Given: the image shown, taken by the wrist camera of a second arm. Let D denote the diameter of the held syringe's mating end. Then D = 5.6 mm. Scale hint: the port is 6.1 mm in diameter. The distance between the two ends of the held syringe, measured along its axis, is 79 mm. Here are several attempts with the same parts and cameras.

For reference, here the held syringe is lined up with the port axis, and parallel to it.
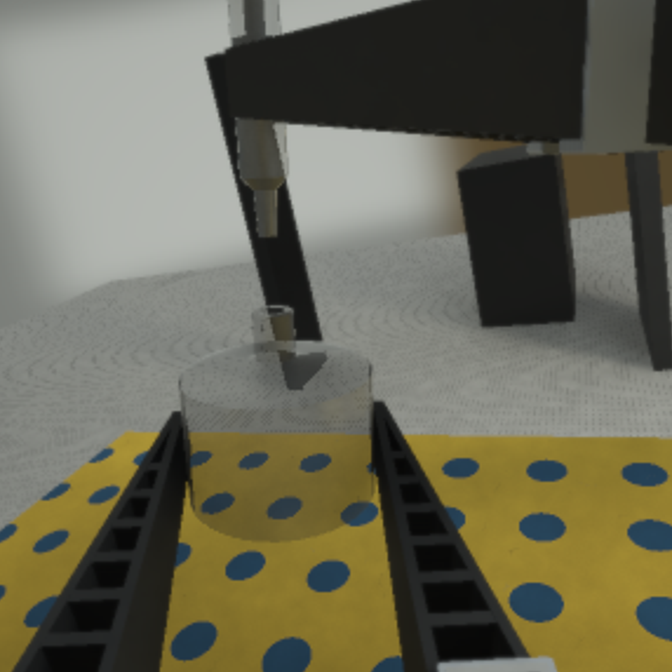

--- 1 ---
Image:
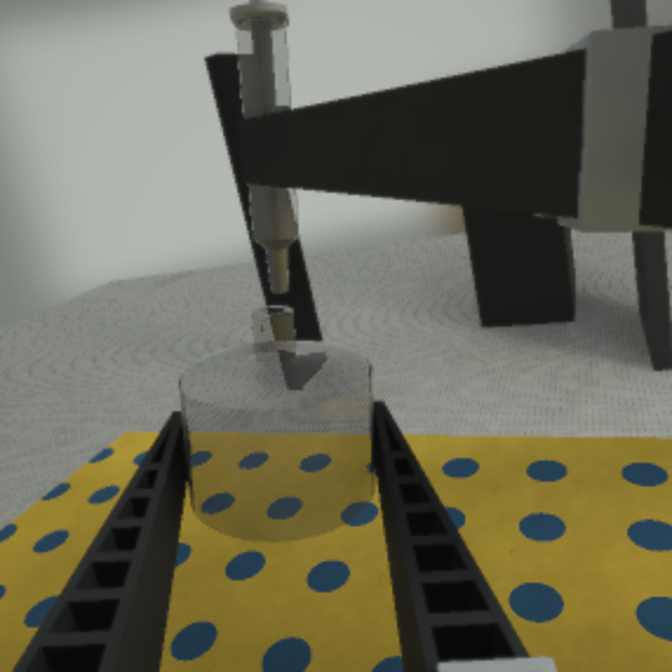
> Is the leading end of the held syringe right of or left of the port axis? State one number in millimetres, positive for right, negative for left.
2.1
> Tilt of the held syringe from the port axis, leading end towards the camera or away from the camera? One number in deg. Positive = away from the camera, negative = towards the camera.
1

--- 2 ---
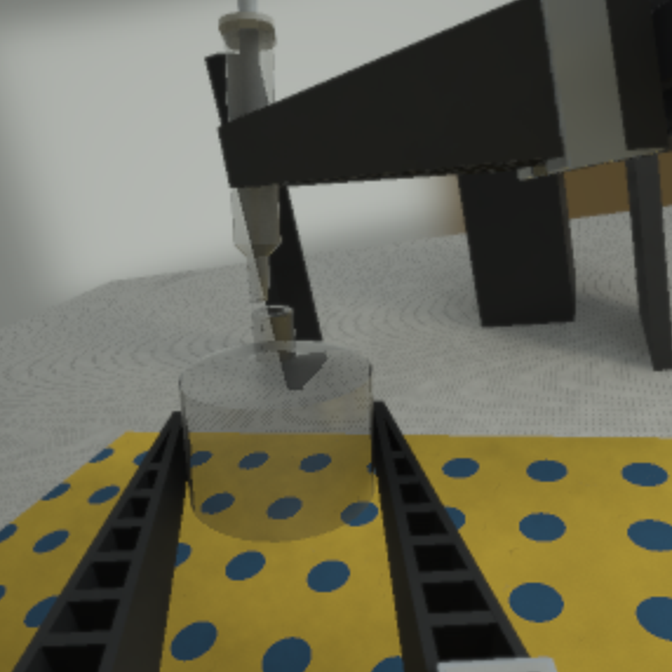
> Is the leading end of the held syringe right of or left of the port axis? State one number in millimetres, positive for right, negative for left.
-3.1
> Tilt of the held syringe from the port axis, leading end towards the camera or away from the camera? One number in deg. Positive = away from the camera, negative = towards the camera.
-7

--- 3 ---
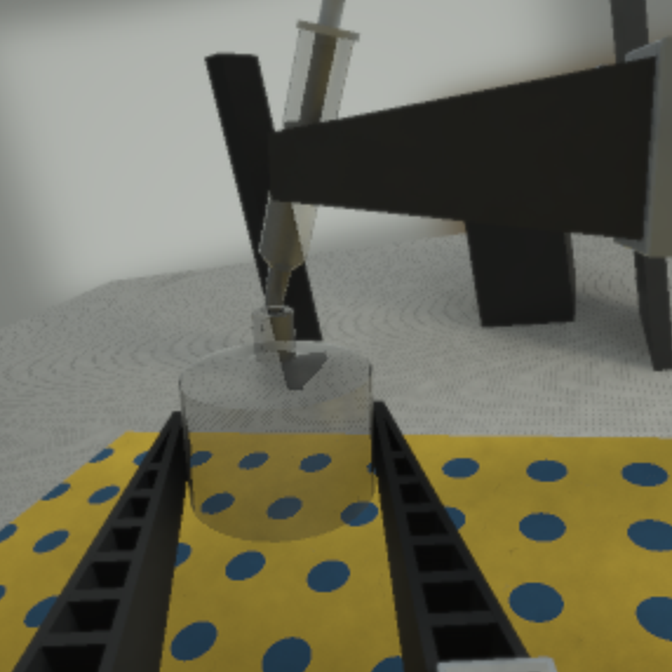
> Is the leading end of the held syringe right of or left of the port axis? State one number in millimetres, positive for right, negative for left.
0.0
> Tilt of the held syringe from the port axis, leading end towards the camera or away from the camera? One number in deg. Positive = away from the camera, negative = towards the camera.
12

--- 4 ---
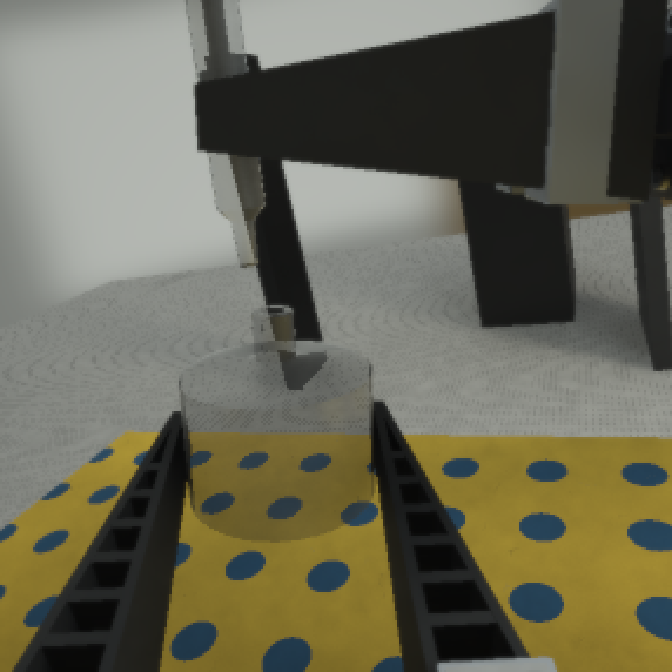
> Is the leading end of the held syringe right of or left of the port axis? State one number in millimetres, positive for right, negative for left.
-4.9
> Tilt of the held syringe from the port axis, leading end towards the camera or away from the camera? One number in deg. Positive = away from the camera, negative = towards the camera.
1
